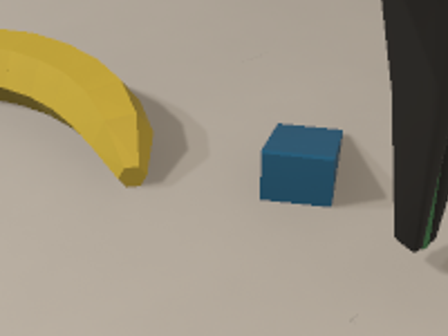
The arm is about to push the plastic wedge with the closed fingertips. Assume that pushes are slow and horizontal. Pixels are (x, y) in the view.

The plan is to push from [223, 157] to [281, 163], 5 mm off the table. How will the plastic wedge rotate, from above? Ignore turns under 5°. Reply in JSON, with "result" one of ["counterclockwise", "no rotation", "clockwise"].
{"result": "no rotation"}
